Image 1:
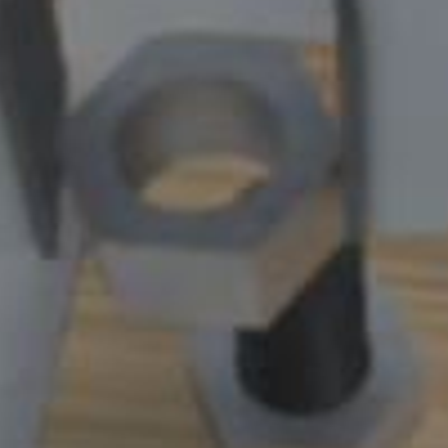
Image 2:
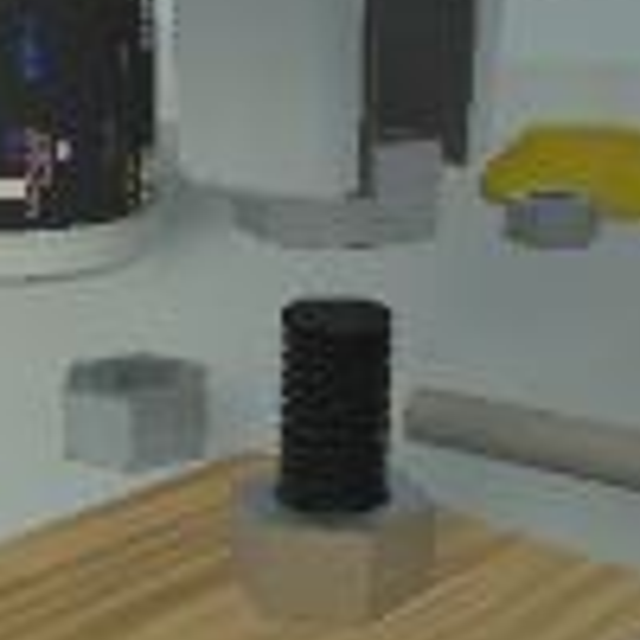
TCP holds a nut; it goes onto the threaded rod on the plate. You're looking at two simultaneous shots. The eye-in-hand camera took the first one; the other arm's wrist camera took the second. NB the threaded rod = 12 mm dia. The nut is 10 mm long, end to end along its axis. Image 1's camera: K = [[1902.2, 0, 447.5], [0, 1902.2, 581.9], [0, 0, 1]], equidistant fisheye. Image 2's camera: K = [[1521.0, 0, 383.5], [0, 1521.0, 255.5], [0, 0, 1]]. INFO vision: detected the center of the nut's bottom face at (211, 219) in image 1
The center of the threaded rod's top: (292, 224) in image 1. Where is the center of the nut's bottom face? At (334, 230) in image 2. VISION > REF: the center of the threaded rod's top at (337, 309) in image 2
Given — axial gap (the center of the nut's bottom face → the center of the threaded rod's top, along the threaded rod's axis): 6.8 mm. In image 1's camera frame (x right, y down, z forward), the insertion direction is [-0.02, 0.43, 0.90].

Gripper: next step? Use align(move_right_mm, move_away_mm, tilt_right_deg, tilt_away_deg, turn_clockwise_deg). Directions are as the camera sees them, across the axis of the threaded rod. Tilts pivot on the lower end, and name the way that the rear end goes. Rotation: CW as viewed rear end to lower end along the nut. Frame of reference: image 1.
align(6.2, 3.6, 2, 1, 0)
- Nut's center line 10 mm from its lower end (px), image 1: (196, 141)
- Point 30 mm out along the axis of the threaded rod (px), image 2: (346, 15)
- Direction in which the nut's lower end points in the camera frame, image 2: [-0.03, 0.98, 0.20]
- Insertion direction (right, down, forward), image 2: [-0.04, 0.97, 0.23]
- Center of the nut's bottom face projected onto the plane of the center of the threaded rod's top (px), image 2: (332, 291)
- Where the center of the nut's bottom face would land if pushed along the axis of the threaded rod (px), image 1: (219, 269)
